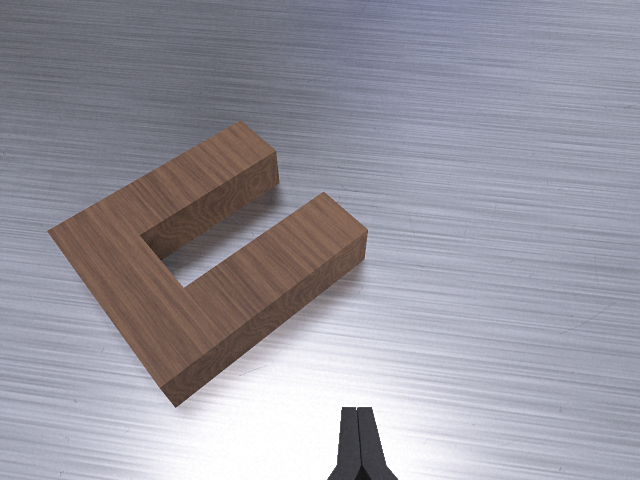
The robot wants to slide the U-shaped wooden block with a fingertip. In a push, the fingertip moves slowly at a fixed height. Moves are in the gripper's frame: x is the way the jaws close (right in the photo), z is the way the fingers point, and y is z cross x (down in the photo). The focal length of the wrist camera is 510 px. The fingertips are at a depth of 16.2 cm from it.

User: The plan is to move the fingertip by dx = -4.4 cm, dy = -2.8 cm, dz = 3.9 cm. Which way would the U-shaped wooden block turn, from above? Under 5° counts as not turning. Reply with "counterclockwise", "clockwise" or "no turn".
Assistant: no turn
